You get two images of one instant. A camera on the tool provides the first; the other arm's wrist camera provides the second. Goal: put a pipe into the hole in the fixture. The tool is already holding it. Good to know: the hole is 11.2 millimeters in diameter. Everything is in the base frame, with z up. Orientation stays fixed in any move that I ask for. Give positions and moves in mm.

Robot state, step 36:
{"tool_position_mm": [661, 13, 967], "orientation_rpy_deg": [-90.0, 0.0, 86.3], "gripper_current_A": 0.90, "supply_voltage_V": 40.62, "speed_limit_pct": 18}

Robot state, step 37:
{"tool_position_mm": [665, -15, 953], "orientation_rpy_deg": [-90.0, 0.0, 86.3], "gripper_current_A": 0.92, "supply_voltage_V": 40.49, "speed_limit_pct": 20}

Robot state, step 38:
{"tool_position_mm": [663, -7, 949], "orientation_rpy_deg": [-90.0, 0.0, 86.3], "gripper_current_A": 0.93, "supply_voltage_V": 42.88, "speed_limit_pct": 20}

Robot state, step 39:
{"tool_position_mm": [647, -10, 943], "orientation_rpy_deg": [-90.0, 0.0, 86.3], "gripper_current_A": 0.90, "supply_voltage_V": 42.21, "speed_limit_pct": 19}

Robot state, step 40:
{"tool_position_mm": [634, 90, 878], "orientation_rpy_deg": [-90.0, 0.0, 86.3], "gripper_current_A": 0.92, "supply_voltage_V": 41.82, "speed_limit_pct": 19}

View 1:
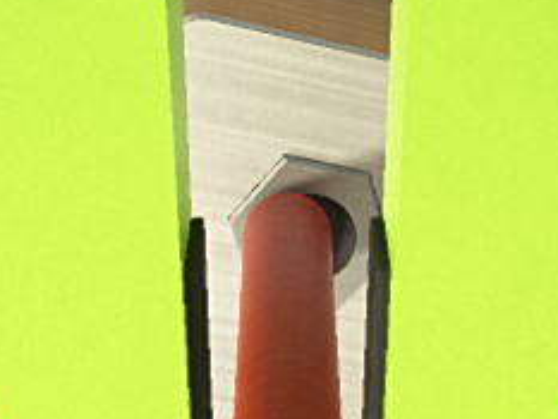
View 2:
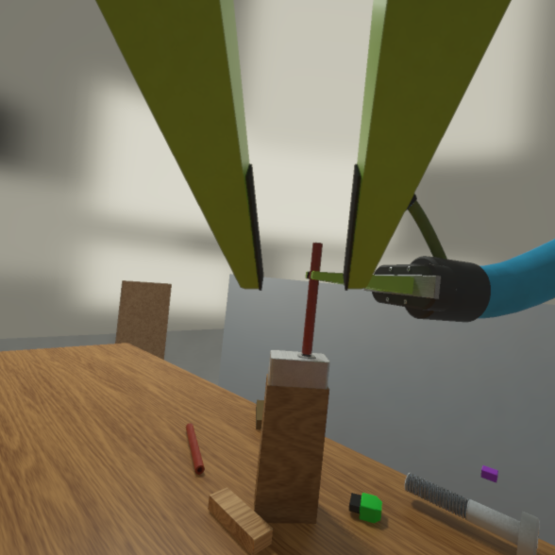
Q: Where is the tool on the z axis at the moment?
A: 878 mm

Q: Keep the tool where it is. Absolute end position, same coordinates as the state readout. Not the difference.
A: [634, 90, 878]
